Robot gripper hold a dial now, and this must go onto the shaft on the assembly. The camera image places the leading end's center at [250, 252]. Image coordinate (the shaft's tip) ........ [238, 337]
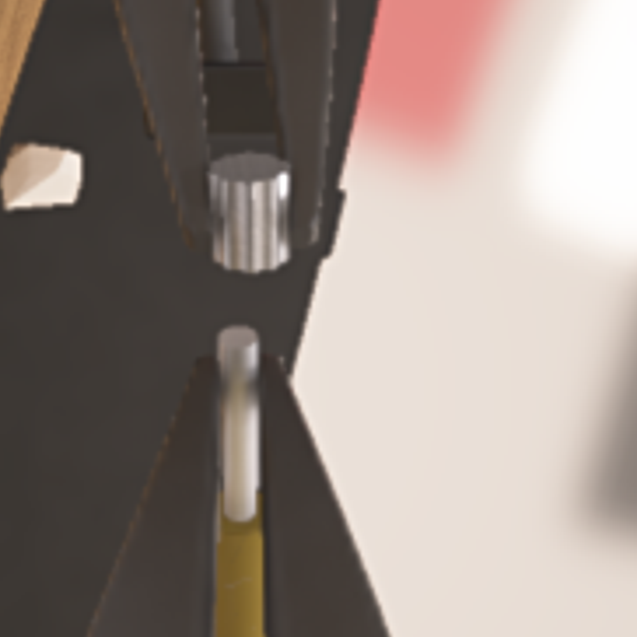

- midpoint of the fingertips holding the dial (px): [252, 240]
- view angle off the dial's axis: 61°
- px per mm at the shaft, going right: 5.4
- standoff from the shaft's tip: 14.4 mm
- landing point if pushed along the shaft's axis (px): [251, 318]
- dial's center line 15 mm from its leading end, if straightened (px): [249, 177]
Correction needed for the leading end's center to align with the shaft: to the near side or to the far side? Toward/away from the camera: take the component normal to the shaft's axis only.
near side
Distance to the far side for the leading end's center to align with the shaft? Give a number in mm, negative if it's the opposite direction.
-6.2
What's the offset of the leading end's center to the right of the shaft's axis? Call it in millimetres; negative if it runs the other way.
2.5
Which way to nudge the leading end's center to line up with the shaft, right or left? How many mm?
left, 2.5 mm
